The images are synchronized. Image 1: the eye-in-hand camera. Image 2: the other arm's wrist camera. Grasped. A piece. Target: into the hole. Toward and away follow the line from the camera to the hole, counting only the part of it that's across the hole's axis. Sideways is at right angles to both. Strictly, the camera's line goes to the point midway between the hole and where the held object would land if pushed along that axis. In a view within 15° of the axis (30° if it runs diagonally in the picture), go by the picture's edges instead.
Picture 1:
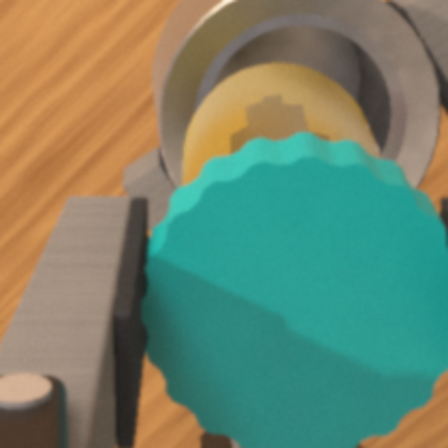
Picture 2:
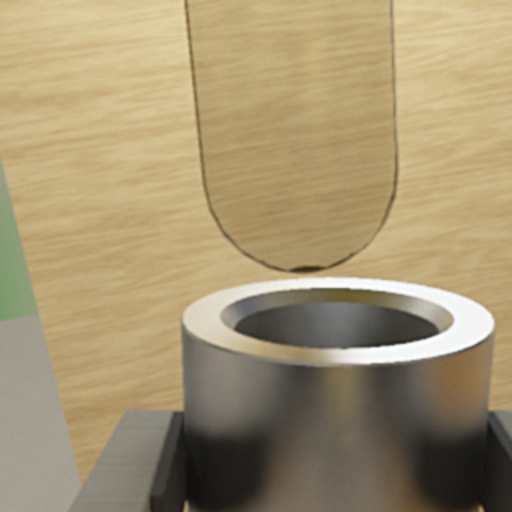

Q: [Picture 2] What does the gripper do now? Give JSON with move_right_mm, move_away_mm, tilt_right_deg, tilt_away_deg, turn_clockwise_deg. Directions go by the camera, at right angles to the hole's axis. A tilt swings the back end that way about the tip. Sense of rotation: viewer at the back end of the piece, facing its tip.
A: {"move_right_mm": 4.3, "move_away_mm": -2.0, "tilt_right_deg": 5, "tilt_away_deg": 0, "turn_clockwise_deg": 0}
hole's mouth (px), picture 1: [300, 120]
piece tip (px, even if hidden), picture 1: [274, 132]
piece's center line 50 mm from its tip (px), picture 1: [294, 255]
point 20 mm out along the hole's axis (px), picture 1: [320, 154]
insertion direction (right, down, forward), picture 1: [-0.08, -0.28, 0.96]
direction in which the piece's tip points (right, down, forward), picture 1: [-0.01, -0.32, 0.95]
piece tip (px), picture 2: [306, 269]
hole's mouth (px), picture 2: [336, 314]
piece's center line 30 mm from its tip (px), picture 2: [291, 37]
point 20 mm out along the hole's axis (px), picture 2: [340, 166]
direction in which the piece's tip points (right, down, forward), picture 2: [0.08, 0.93, 0.37]
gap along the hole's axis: 5.8 mm
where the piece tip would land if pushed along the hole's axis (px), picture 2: [306, 310]
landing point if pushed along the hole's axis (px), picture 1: [270, 123]
